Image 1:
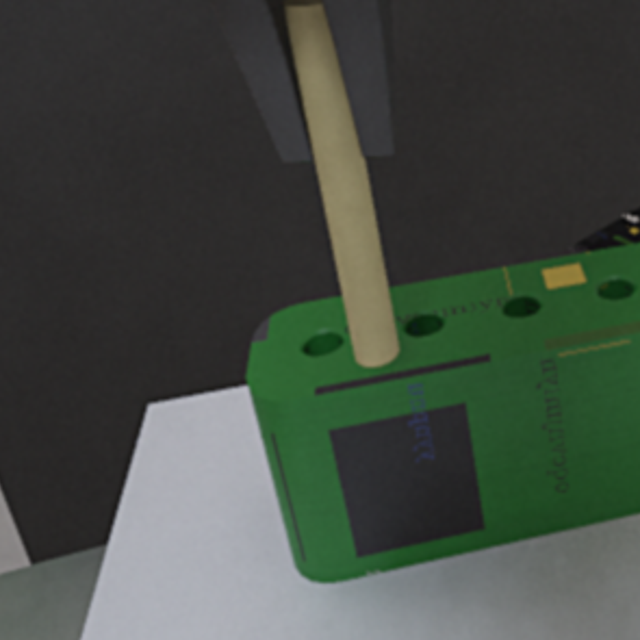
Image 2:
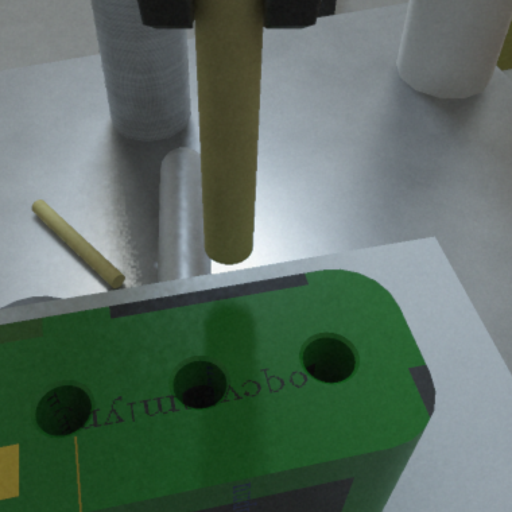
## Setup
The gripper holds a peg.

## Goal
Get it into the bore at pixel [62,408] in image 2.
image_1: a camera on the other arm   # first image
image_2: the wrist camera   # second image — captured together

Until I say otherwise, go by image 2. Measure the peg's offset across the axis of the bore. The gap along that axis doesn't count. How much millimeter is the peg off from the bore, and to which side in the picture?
31 mm to the right

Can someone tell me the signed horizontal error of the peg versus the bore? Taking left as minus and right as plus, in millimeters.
+31 mm

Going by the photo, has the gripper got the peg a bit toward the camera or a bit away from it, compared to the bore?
A bit away from the camera, 20 mm.

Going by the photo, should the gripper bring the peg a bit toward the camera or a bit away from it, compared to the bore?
A bit toward the camera, 20 mm.
